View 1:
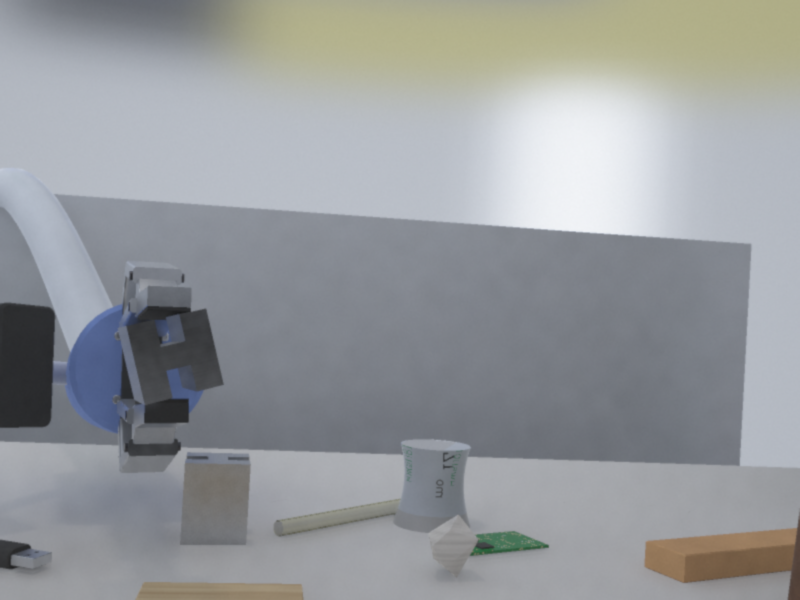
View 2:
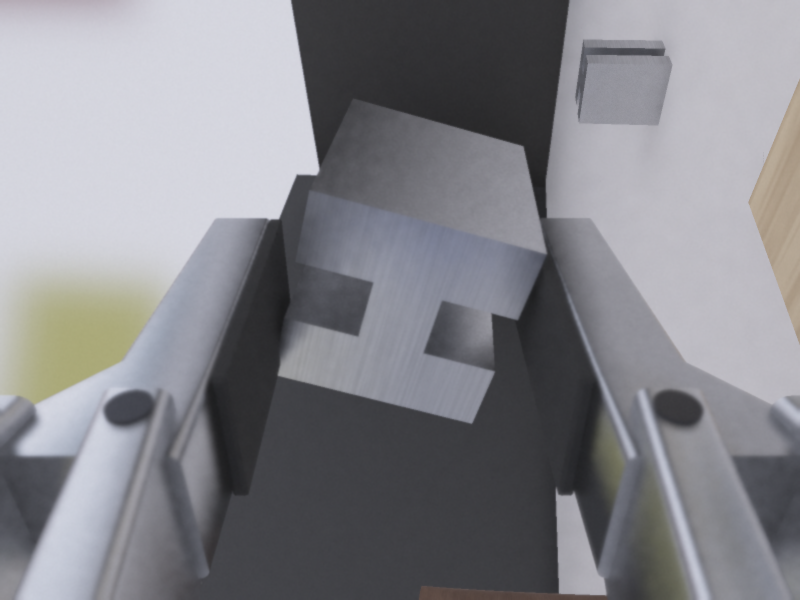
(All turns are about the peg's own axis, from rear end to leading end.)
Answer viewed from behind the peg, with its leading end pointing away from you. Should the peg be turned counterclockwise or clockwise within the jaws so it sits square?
counterclockwise

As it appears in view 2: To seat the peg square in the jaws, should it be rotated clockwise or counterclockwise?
counterclockwise
